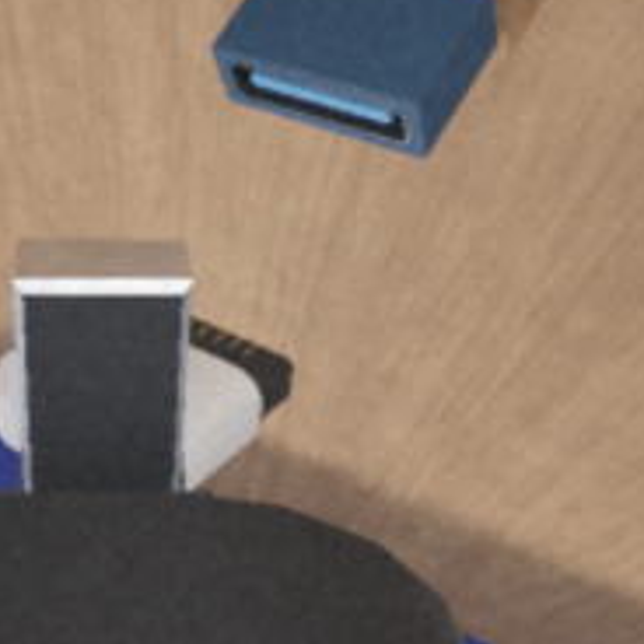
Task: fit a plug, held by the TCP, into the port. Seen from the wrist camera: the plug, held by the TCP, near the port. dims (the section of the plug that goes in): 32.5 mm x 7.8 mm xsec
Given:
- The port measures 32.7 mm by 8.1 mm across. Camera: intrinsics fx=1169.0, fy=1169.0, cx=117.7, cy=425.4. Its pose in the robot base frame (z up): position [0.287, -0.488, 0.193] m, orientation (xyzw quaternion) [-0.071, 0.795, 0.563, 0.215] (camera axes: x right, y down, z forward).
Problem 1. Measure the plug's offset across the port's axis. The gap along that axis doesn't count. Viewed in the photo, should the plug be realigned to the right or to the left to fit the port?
Left
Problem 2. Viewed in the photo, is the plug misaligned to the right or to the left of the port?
Right
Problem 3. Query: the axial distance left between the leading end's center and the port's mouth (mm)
45 mm
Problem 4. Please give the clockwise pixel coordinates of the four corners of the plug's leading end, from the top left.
[125, 285], [295, 359], [290, 401], [124, 325]
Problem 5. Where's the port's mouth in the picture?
[316, 101]
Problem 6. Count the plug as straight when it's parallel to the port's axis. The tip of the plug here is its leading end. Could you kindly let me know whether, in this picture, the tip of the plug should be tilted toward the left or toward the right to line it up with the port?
The tip should be tilted toward the left.
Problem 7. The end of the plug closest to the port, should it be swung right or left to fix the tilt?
It should be swung left.
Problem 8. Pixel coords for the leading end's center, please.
[205, 341]
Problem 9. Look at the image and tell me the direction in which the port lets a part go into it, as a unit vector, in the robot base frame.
[-0.14, -0.03, -0.99]
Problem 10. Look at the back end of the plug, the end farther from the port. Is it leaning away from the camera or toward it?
Toward it
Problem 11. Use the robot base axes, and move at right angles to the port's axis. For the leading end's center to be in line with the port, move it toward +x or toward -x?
+x
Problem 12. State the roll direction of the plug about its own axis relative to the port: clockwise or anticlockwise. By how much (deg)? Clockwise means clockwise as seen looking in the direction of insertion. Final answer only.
0°
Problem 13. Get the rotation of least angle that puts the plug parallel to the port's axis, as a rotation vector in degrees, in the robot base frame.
[-30, -8, 4]
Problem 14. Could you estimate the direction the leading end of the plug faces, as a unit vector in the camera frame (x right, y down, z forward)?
[0.64, -0.47, 0.61]
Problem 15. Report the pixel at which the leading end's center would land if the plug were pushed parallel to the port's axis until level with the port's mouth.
[348, 120]
